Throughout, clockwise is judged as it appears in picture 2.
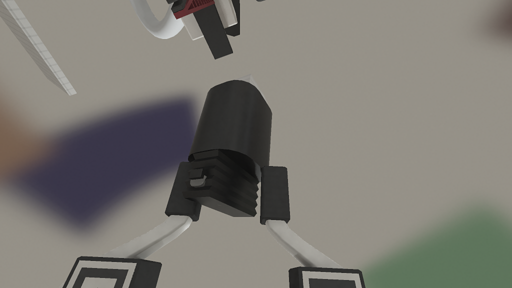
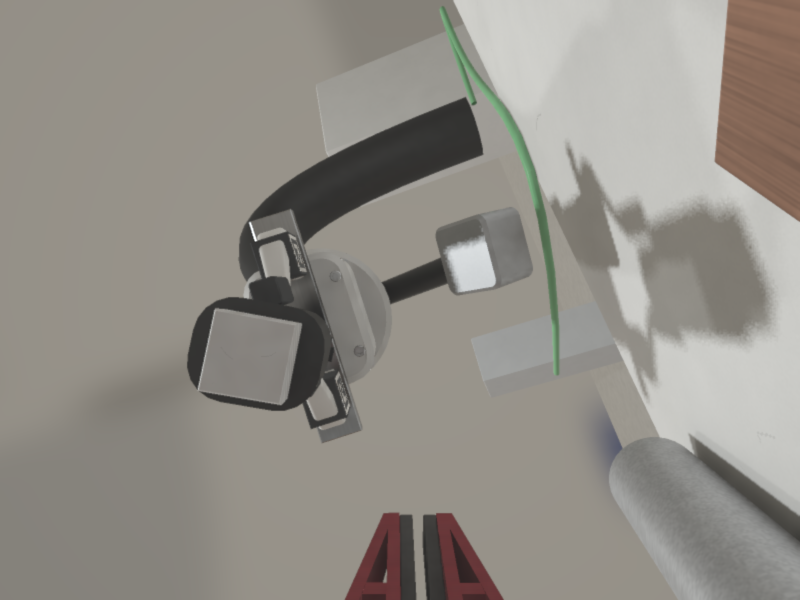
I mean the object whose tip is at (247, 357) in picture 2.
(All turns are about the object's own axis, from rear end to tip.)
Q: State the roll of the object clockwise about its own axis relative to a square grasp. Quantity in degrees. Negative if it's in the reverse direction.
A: 28.6
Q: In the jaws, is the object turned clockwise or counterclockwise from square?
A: clockwise
